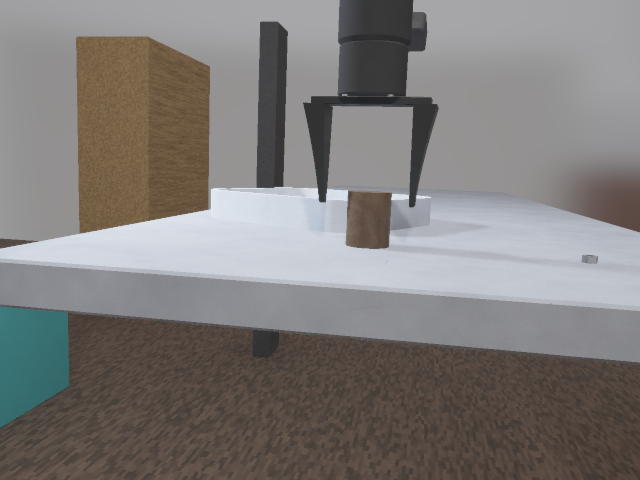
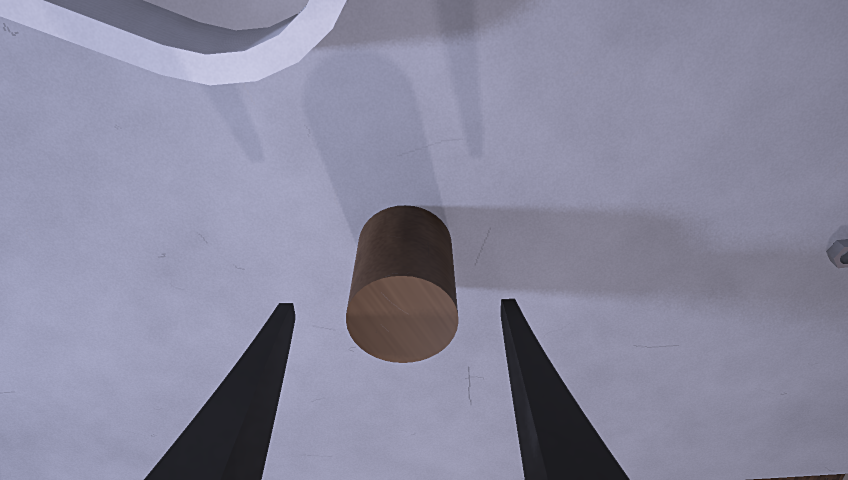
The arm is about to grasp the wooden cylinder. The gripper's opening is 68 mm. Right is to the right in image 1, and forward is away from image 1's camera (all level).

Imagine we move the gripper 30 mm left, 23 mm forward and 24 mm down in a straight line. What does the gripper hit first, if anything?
The wooden cylinder
